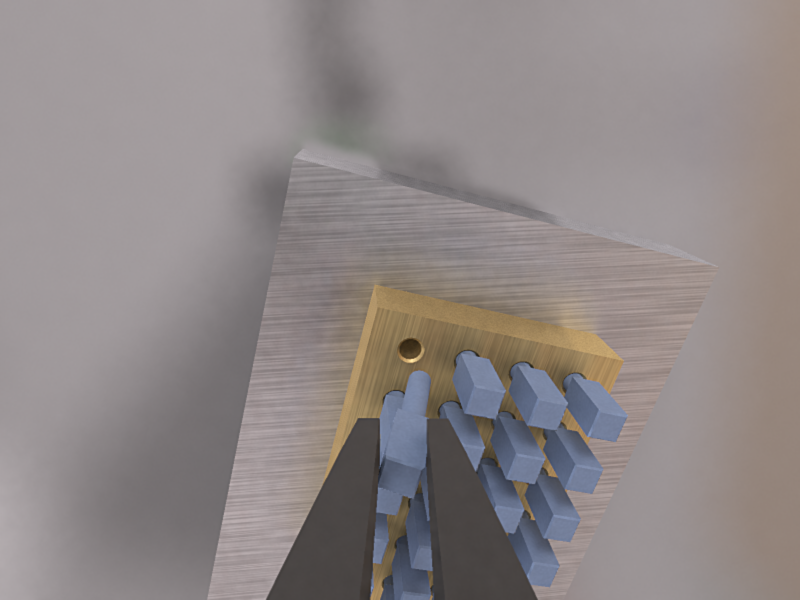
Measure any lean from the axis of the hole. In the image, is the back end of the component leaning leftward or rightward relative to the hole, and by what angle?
Leftward, 12°
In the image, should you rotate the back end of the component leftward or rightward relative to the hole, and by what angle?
Rightward, 12°
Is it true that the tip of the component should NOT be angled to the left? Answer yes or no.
no
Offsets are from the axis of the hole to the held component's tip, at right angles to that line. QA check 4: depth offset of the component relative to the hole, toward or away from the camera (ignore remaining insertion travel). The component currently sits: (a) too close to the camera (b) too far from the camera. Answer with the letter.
b
